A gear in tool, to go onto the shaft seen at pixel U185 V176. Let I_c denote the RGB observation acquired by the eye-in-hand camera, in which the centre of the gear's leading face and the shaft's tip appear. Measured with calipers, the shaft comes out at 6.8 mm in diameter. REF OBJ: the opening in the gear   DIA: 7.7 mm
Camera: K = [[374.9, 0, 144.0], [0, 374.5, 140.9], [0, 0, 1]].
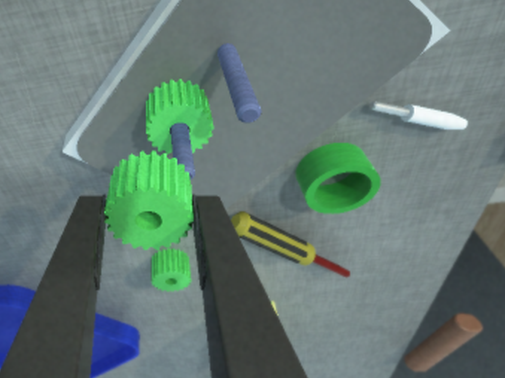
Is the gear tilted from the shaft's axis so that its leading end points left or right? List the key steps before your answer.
Leading end at (150, 183)
10 mm back along its center line: (149, 205)
If it were straight, that would be at (151, 207)
The difference has a component of 1.4 px left
At about 3.4 px/mm, that's 1.4 / 3.4 = 0.4 mm
Its rear end leans asin(0.4 / 10) = 2° that way, so its leading end points right
Answer: Right

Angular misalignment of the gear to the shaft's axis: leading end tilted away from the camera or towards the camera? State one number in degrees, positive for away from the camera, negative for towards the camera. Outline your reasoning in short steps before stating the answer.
Leading end at (150, 183)
10 mm back along its center line: (149, 205)
If it were straight, that would be at (151, 207)
The difference has a component of 2.1 px towards the camera
At about 2.23 px/mm, that's 2.1 / 2.23 = 0.9 mm
Its rear end leans asin(0.9 / 10) = 5° that way, so its leading end points away from the camera
Answer: 5

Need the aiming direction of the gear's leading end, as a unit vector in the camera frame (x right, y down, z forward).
[0.05, -0.57, 0.82]

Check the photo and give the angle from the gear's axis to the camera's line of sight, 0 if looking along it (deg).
41°

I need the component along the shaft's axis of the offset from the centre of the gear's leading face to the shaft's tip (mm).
3.3 mm

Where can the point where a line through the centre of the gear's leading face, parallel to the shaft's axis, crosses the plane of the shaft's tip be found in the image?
(150, 175)
